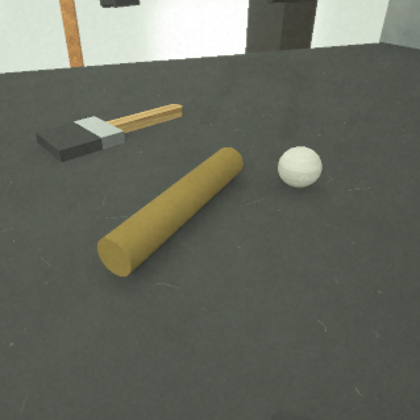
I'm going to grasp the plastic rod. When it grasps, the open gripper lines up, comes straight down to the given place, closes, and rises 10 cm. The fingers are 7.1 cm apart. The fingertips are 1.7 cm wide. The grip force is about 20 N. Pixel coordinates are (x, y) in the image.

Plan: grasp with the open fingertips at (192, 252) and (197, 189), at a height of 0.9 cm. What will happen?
A finger hits the plastic rod on the way in.
